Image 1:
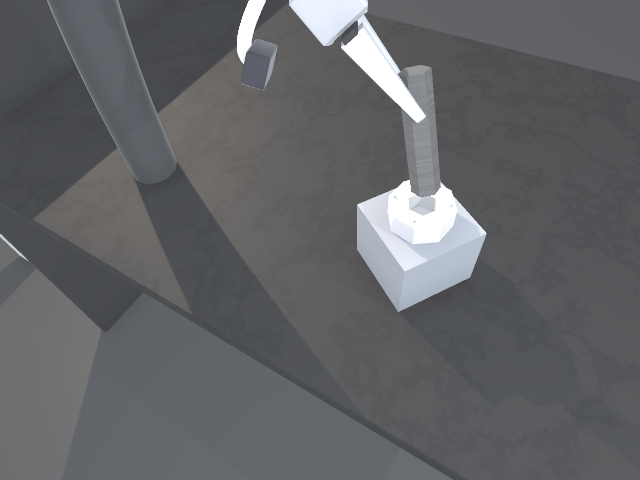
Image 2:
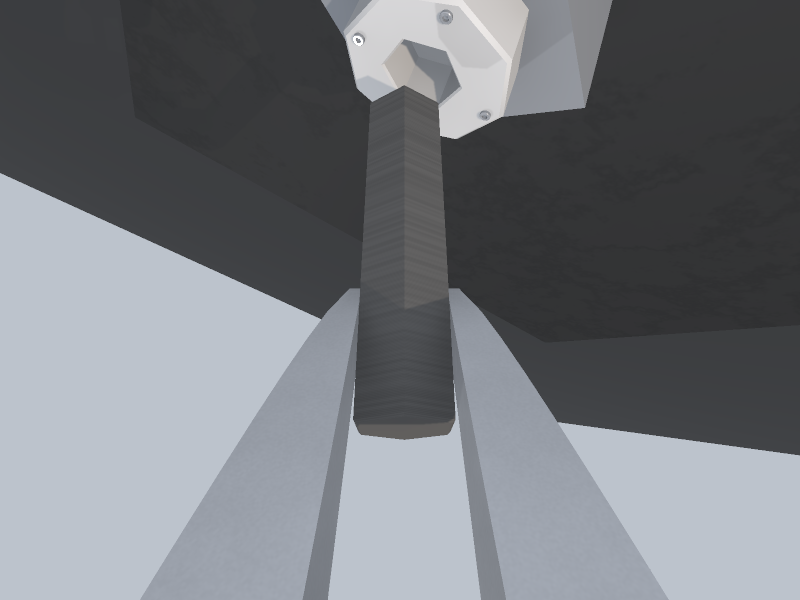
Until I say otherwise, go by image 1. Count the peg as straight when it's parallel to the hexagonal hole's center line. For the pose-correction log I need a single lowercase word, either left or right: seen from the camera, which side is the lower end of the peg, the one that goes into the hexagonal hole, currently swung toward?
right
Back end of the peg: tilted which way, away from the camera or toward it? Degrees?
Away from the camera, 16°
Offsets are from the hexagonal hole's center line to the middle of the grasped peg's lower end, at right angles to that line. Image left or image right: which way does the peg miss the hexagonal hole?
Image right
